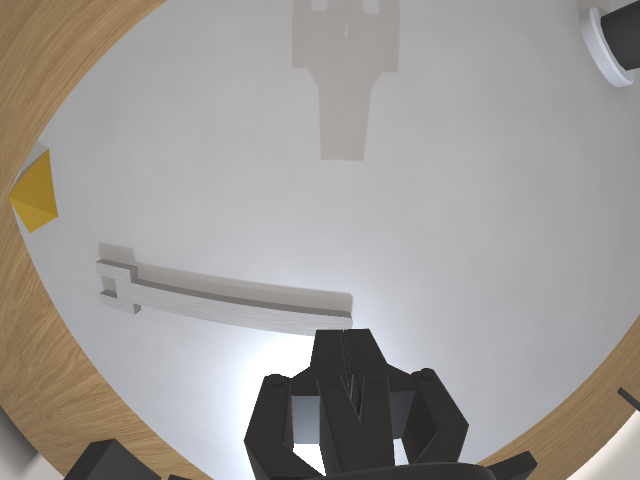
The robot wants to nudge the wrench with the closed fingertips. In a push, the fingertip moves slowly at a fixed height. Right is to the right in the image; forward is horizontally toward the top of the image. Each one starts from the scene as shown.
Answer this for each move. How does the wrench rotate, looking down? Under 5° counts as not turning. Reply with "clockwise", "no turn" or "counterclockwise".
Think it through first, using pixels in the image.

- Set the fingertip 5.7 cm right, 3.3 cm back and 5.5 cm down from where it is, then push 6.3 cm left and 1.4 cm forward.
Center of mass: (194, 304)
Path: (419, 341) to (323, 328)
Looking along the push, its line passes 0.4 cm right of the center of mass.
That leaves almost no lever to turn it.
Answer: no turn

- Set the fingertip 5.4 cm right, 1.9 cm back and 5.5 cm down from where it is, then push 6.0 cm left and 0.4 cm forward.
Center of mass: (194, 304)
Path: (417, 323) to (323, 321)
Looking along the push, its line passes 0.4 cm left of the center of mass.
That leaves almost no lever to turn it.
Answer: no turn
